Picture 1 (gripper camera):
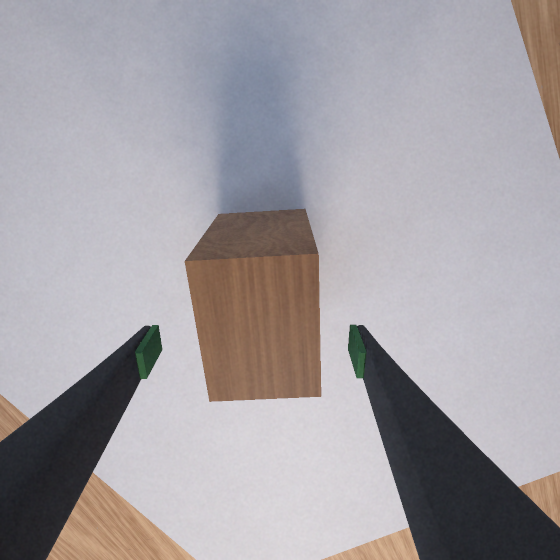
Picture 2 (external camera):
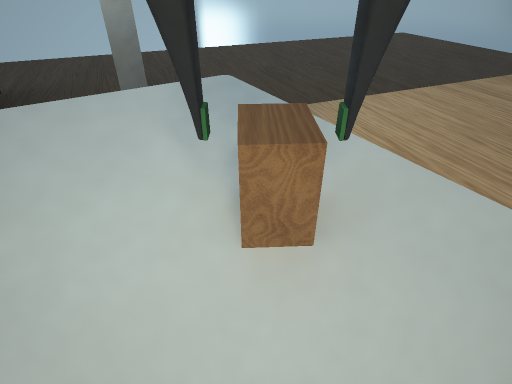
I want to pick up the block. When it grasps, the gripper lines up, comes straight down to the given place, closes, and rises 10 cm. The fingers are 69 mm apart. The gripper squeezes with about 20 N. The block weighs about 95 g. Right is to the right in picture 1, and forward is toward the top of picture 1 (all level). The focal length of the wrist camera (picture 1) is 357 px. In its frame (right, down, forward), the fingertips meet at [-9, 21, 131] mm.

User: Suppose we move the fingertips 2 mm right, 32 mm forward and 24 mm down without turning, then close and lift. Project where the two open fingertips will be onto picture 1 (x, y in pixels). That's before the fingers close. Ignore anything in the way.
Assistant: [174, 233] and [349, 233]

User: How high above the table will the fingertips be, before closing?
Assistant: 35 mm

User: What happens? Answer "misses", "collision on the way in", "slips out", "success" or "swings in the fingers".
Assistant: success
